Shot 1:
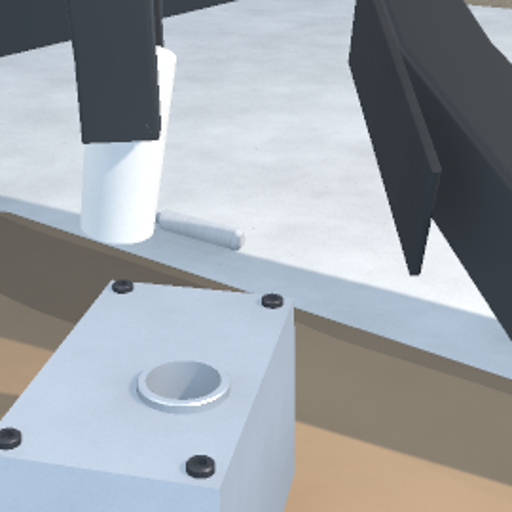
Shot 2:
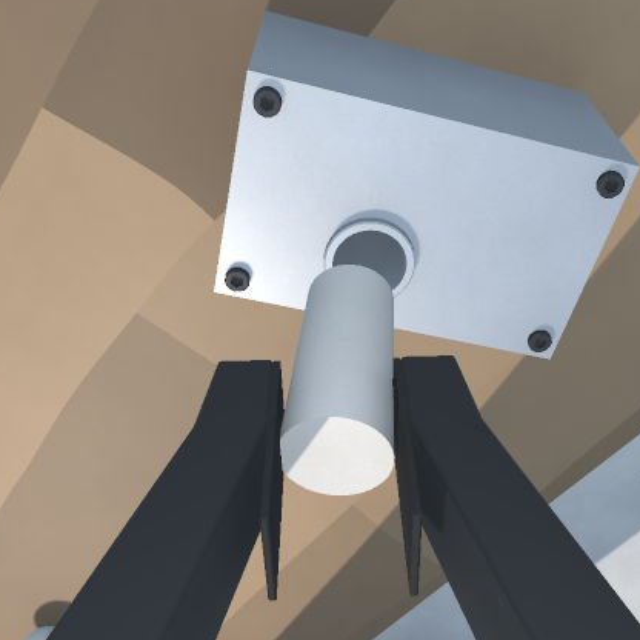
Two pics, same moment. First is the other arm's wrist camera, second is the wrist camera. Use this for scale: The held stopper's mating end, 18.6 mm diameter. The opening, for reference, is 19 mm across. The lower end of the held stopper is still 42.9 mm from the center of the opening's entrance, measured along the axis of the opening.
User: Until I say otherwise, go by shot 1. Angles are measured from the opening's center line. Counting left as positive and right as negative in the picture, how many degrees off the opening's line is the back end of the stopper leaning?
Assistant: -7°
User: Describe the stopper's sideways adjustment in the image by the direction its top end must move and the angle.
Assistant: Left, 7°
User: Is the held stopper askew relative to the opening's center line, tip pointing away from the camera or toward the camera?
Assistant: away
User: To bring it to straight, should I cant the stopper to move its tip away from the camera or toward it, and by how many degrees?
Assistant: Tip toward the camera, 5°
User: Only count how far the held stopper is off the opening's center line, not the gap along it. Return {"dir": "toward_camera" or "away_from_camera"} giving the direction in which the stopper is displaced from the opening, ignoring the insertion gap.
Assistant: {"dir": "toward_camera"}
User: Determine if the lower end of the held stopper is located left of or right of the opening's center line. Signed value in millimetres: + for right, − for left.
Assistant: -14.7
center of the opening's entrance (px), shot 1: (183, 379)
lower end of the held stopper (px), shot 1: (117, 226)
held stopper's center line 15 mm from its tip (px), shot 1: (122, 168)
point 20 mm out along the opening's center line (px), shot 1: (181, 305)
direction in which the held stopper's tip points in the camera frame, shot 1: [-0.10, 0.95, 0.30]
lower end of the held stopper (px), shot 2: (350, 300)
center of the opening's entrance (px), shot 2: (369, 264)
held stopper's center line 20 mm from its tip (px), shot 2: (344, 366)
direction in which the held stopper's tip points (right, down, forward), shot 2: [0.05, -0.72, 0.69]
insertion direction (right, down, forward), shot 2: [-0.02, -0.63, 0.78]
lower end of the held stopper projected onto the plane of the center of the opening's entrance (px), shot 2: (348, 211)
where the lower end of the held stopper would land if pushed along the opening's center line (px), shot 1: (124, 390)
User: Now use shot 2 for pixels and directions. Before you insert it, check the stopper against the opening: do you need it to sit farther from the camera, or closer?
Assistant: Farther
